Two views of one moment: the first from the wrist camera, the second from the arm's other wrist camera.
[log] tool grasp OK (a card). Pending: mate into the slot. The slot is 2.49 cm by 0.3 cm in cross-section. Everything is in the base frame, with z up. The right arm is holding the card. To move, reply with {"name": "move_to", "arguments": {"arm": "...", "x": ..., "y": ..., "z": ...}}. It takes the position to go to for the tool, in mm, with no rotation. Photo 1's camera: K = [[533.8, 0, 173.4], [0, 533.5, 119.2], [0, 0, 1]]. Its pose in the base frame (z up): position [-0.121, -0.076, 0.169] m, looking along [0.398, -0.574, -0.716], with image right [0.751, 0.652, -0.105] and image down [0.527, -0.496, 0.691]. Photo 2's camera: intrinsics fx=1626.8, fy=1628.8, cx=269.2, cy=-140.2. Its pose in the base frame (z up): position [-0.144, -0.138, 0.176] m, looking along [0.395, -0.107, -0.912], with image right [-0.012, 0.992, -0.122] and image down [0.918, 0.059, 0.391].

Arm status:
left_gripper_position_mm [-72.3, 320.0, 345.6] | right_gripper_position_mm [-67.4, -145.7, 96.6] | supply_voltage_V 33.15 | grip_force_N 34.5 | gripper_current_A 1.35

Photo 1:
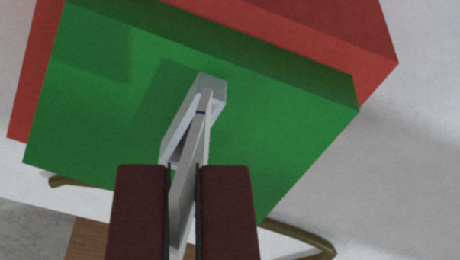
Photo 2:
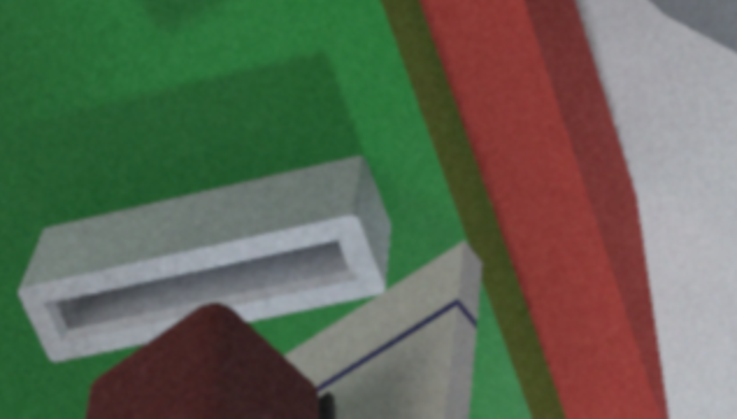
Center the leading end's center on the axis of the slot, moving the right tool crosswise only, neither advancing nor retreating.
{"name": "move_to", "arguments": {"arm": "right", "x": -62.4, "y": -158.2, "z": 96.6}}
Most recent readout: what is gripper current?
1.35 A
